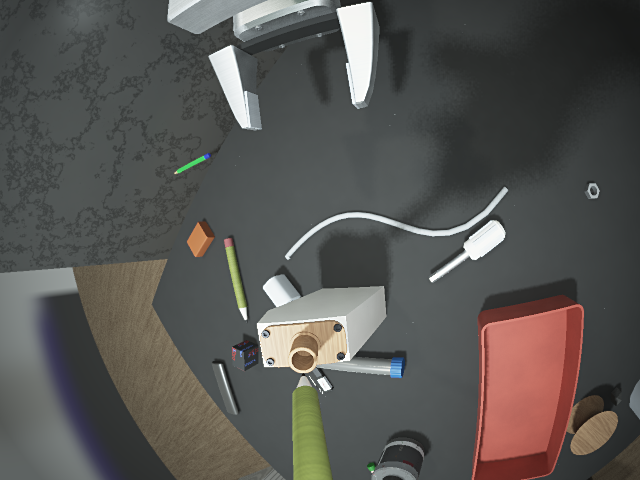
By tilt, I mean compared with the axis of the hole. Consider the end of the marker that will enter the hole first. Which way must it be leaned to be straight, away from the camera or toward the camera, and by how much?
Away from the camera, 1.6°
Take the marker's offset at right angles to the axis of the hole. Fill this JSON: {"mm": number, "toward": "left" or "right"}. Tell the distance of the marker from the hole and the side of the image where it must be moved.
{"mm": 1.8, "toward": "left"}
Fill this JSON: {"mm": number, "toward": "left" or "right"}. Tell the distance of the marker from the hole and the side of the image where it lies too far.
{"mm": 1.8, "toward": "right"}
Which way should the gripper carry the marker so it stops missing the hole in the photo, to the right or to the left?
It should carry it to the left.
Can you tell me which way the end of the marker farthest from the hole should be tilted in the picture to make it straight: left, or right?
Left
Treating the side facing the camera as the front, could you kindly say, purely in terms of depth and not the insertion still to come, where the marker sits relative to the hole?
Behind it
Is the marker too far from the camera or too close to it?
Too far from the camera, by 5.8 mm.
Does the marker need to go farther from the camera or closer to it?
Closer to the camera, by 5.8 mm.
